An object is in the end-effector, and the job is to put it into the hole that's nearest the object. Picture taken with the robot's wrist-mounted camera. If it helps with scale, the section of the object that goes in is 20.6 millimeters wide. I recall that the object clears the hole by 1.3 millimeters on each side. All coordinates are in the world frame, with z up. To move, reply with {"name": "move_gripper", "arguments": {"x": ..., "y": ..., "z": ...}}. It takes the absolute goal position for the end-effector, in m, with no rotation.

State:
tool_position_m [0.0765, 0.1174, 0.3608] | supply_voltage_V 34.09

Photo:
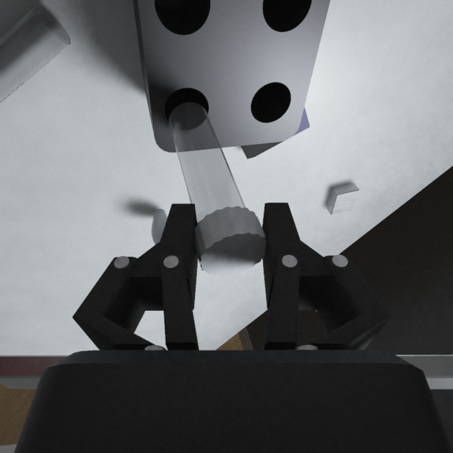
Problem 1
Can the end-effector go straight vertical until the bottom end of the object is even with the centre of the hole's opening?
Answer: {"name": "move_gripper", "arguments": {"x": 0.0765, "y": 0.1174, "z": 0.3579}}

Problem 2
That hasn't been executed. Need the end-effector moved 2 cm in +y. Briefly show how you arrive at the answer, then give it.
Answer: Now at [0.0765, 0.1174, 0.3608]
Move by [0.0000, 0.0200, 0.0000]
x: 0.0765 + 0.0000 = 0.0765
y: 0.1174 + 0.0200 = 0.1374
z: 0.3608 + 0.0000 = 0.3608
Answer: {"name": "move_gripper", "arguments": {"x": 0.0765, "y": 0.1374, "z": 0.3608}}
